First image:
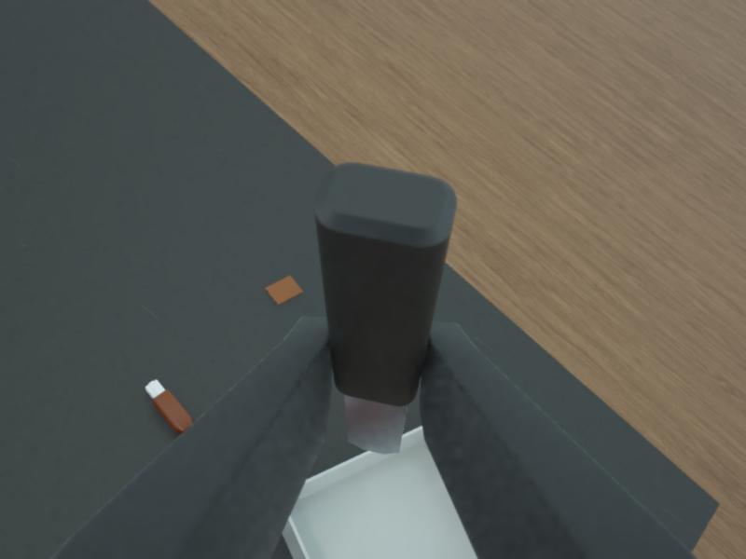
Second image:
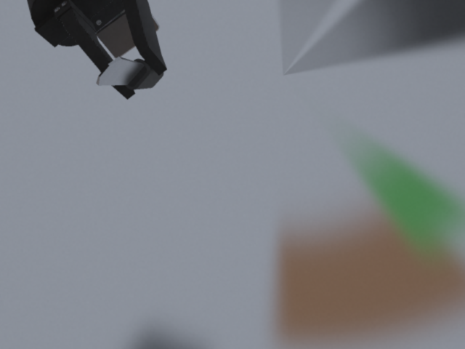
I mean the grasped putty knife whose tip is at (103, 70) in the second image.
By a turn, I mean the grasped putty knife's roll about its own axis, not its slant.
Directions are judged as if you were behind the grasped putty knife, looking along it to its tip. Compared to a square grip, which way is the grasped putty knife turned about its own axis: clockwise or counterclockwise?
Clockwise
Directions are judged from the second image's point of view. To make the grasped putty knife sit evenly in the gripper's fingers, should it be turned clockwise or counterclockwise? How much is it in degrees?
Clockwise, 11 degrees
